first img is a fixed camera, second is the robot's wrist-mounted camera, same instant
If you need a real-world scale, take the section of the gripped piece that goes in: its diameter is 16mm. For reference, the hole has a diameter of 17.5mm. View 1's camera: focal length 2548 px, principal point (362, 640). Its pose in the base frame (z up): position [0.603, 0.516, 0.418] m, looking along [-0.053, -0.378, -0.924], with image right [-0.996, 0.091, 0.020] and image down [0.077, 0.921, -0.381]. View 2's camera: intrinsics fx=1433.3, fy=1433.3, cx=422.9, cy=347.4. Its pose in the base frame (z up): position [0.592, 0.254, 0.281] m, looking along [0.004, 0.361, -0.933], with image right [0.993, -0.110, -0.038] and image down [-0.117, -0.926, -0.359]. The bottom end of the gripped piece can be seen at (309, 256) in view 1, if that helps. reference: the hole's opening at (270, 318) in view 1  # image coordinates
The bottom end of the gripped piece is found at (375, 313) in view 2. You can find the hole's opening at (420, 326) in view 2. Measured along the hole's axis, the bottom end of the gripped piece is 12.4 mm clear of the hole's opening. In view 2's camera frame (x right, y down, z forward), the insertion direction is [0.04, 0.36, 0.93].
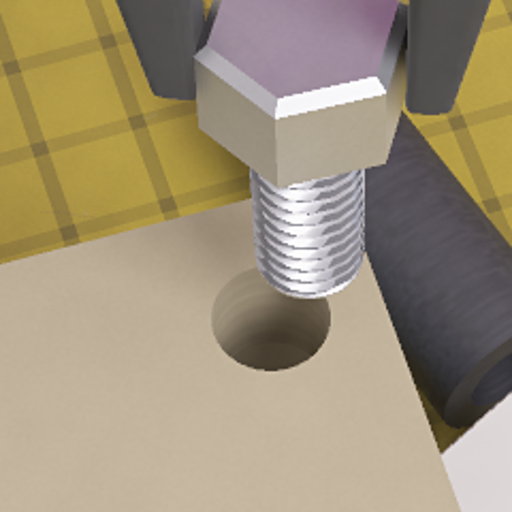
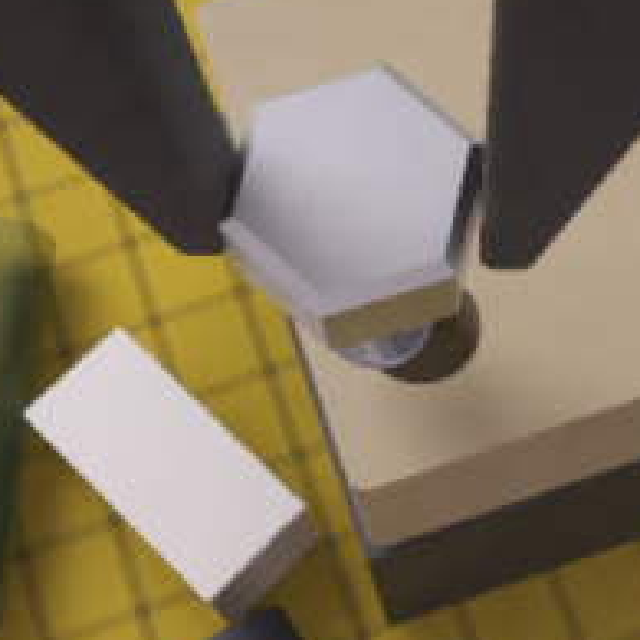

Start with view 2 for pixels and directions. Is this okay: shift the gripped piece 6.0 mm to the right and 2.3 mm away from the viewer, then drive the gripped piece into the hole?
No. Swing the gripped piece's top 6° away from the viewer, pivoting on its tip. Then make that move, and guide it straight in.
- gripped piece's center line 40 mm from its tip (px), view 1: (304, 66)
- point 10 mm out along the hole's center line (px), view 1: (270, 283)
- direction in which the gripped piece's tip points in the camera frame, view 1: [0.00, 0.48, 0.88]
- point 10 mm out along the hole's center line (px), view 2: (417, 299)
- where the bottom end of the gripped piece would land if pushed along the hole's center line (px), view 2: (381, 347)
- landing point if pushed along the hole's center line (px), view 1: (309, 300)
